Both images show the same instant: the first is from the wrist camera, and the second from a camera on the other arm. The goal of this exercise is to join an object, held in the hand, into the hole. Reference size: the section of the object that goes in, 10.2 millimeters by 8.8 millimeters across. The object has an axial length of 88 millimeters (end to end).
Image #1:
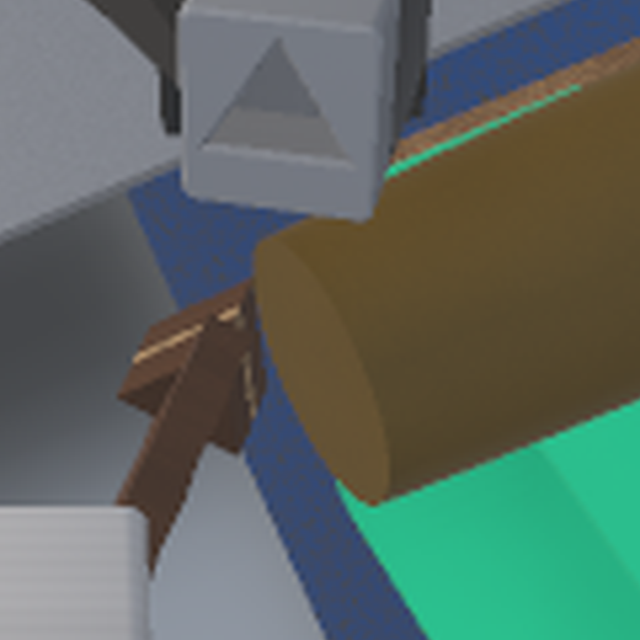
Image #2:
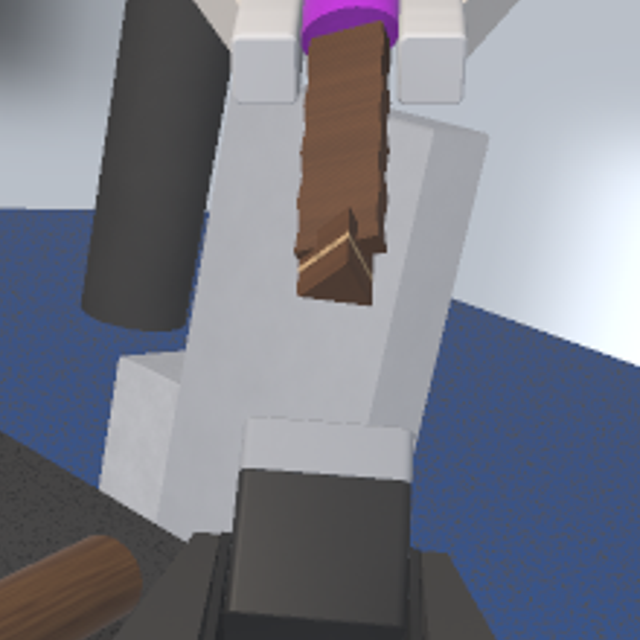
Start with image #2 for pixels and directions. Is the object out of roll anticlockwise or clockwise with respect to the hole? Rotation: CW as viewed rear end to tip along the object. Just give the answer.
clockwise
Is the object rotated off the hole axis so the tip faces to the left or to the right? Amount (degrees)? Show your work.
Tip at (338, 289)
50 mm back along its center line: (350, 18)
If it were straight, that would be at (358, 22)
The difference has a component of 7.9 px to the left
At about 6.71 px/mm, that's 7.9 / 6.71 = 1.2 mm
Its rear end leans asin(1.2 / 50) = 1° that way, so its tip points to the right
=> right, 1°
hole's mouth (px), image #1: (276, 119)
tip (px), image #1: (224, 327)
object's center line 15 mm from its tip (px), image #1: (168, 455)
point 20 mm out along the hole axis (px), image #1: (216, 265)
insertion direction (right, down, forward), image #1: [0.31, -0.73, 0.61]
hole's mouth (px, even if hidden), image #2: (325, 457)
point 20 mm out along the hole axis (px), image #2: (335, 321)
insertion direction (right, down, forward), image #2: [-0.10, 0.86, -0.50]
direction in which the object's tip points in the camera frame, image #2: [-0.07, 0.87, -0.49]
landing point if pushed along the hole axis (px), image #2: (325, 468)
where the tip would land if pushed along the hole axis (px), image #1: (306, 123)
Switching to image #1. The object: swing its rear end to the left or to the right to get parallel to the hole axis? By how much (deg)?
right, 1°
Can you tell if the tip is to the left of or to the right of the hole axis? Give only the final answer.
right
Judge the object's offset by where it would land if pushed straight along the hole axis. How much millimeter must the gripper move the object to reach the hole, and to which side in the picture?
2.4 mm to the left
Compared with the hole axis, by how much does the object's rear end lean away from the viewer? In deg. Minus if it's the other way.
-1
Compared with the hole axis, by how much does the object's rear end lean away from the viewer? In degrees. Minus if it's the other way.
-1
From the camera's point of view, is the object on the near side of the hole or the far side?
The near side.
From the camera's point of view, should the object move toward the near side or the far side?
Toward the far side.
